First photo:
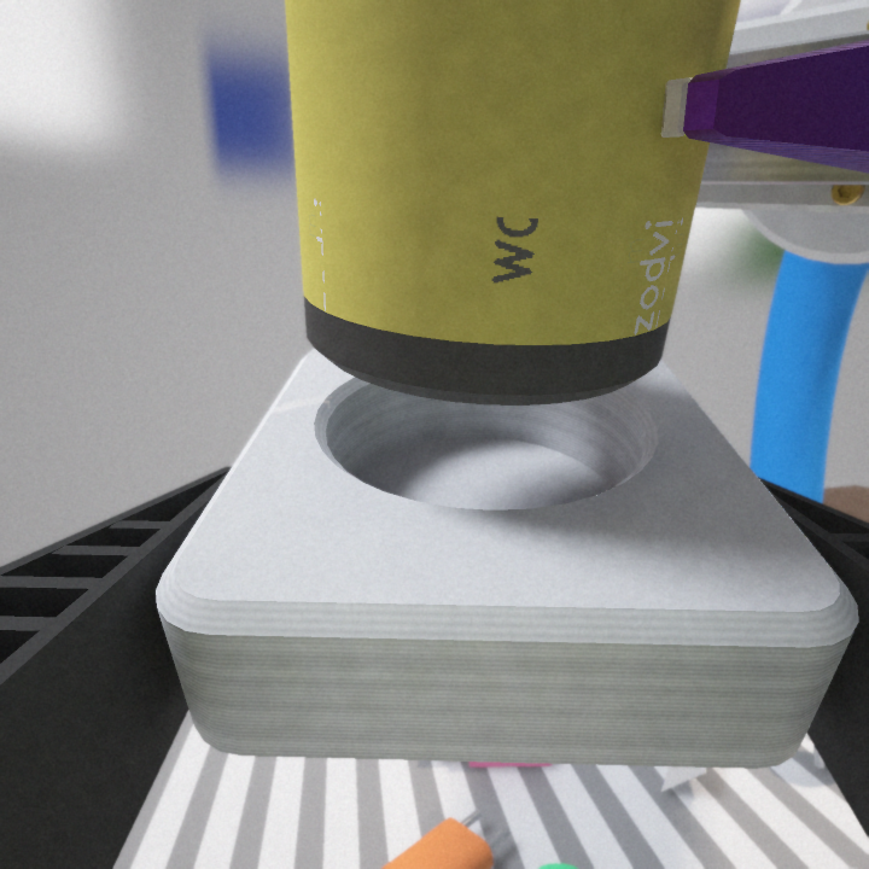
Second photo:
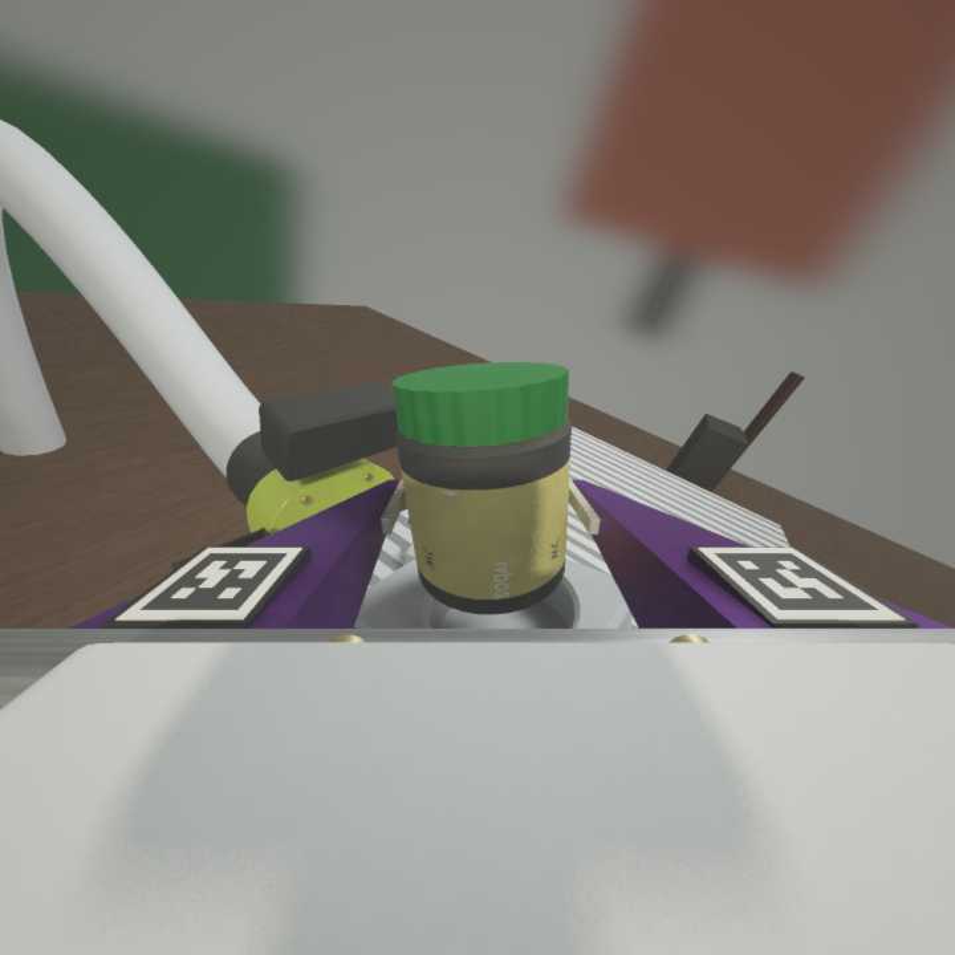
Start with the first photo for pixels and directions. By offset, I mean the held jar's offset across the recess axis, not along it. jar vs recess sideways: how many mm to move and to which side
0.7 mm, right

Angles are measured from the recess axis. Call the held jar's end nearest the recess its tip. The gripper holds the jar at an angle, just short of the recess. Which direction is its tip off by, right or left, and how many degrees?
Left, 2 degrees

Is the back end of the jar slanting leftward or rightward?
It slants rightward.

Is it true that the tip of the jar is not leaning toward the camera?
No

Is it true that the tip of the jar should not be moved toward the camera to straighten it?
Yes

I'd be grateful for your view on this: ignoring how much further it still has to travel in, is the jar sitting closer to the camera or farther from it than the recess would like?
closer

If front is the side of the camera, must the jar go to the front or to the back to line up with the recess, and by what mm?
To the back, 3.7 mm.
